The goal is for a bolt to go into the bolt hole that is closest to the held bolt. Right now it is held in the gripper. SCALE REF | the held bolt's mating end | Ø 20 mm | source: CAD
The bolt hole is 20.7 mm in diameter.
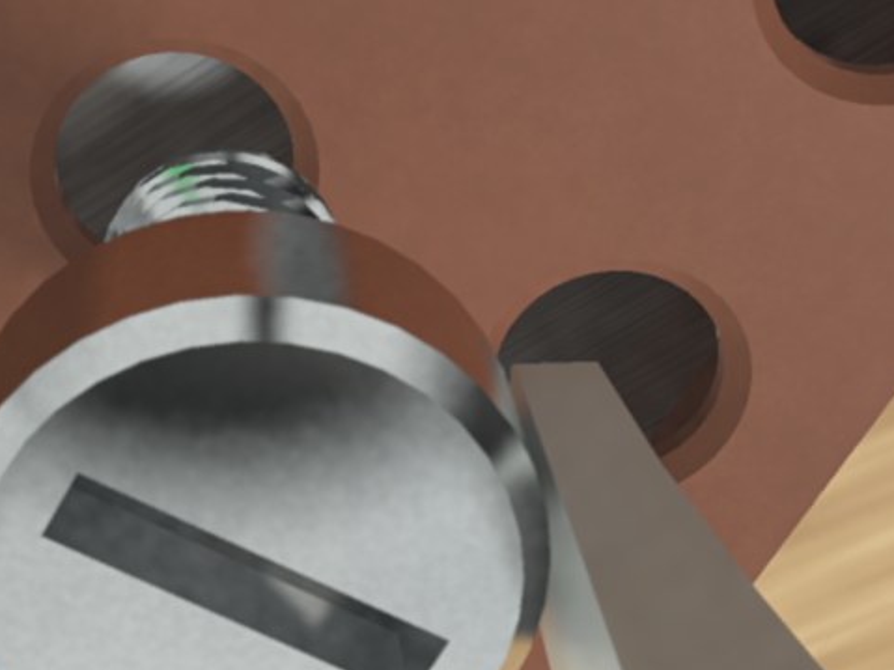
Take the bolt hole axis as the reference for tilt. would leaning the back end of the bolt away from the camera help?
yes
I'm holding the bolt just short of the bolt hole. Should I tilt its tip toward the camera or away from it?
Toward the camera.
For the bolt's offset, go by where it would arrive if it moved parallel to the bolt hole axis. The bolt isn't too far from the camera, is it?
Yes, it is.
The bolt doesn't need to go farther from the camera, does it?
No, it doesn't.
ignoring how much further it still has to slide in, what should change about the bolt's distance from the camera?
make it closer
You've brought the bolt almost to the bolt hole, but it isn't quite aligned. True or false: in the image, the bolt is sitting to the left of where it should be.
False
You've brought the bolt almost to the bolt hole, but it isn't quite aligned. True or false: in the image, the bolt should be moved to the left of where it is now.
True
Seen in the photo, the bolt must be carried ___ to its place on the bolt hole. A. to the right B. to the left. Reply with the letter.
B
